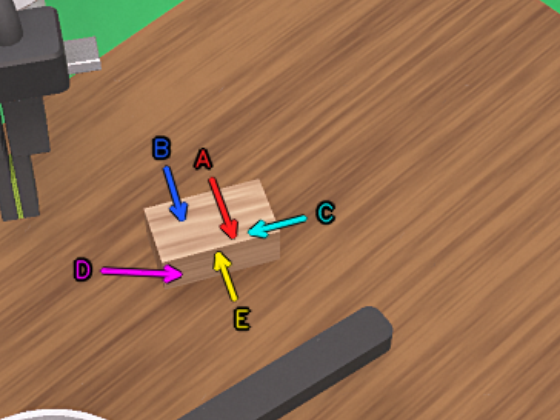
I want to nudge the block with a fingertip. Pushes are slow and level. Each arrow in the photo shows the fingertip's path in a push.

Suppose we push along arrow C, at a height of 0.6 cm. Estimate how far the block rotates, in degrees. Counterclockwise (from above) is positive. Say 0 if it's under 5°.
0

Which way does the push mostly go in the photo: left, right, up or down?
left

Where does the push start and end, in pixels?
From (303, 218) to (251, 232)
